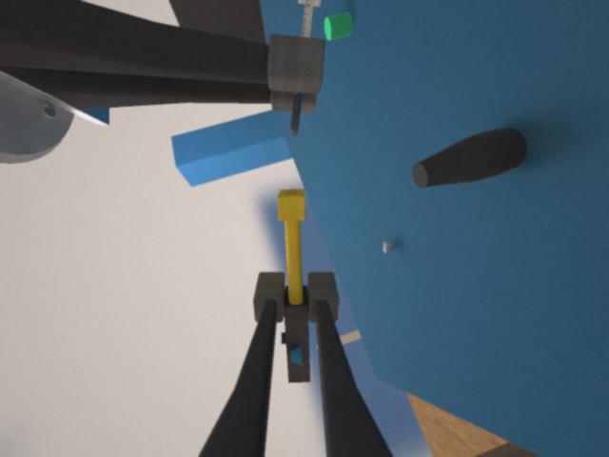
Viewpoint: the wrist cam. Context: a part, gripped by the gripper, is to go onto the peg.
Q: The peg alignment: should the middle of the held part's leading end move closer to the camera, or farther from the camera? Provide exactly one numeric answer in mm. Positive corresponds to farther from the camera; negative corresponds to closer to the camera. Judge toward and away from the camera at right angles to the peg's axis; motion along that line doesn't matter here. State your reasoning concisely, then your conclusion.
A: Leading end at (291, 192), peg at (293, 133)
Gap along the axis ≈ 21.2 mm
Pushed straight on, it lands at (298, 133)
Its miss has a component of 0.0 px farther from the camera
Scale that way ≈ 0.79 px/mm
Offset = 0.0 / 0.79 = 0.0 mm
Answer: 0.0

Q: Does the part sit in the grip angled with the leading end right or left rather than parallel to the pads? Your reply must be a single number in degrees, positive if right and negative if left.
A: -2

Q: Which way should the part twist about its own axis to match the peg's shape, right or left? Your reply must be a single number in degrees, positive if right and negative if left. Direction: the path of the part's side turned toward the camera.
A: 3

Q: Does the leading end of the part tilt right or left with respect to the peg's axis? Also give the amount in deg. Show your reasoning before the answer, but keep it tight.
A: Leading end at (291, 192)
50 mm back along its center line: (296, 309)
If it were straight, that would be at (275, 325)
The difference has a component of 20.6 px right
At about 2.5 px/mm, that's 20.6 / 2.5 = 8.2 mm
Its rear end leans asin(8.2 / 50) = 9° that way, so its leading end points left
Answer: Left, 9 deg

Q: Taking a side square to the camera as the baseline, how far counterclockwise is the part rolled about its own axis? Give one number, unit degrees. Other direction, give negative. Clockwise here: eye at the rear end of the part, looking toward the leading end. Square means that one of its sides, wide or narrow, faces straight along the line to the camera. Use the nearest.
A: 2

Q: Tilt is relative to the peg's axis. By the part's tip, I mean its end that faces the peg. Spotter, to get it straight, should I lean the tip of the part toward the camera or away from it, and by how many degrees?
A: Away from the camera, 15°

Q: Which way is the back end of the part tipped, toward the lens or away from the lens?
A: Away from the lens
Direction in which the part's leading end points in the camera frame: [-0.03, -0.94, -0.33]
